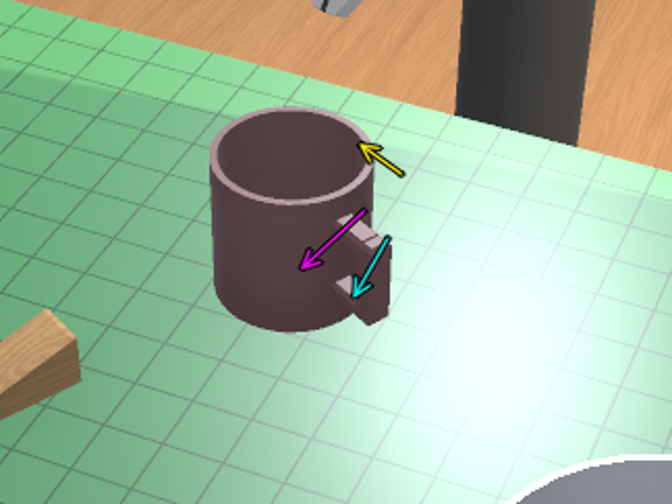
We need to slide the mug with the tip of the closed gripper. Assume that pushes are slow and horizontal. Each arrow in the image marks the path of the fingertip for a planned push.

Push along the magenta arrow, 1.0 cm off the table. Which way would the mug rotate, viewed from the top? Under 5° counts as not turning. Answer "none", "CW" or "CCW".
none
